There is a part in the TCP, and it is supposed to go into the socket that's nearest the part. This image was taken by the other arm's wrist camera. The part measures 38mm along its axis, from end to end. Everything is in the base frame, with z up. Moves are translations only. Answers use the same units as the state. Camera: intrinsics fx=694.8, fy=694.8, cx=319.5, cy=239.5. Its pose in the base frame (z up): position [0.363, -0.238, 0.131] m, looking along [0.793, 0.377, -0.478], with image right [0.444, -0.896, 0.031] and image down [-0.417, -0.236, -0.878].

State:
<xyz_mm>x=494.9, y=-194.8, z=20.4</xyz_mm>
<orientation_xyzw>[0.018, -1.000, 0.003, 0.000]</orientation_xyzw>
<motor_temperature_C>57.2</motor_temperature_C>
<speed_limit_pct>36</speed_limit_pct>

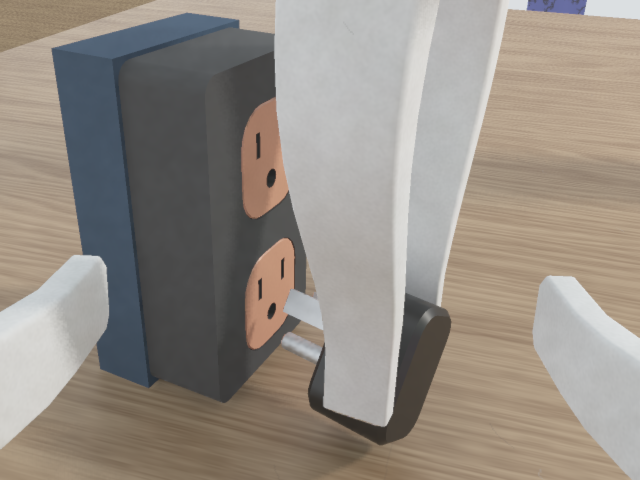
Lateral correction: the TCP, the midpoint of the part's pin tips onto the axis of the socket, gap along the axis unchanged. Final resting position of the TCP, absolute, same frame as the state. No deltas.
x=504.7, y=-194.8, z=18.9
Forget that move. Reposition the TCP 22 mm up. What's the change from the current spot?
x=0.0, y=0.0, z=22.0
